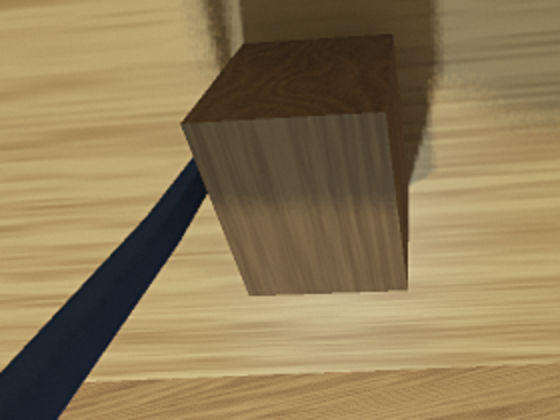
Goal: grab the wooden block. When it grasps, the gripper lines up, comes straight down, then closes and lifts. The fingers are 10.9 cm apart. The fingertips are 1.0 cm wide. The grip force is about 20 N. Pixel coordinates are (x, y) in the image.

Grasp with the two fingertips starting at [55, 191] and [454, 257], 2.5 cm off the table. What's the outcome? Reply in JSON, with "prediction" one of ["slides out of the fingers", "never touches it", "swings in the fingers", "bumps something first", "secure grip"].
{"prediction": "secure grip"}
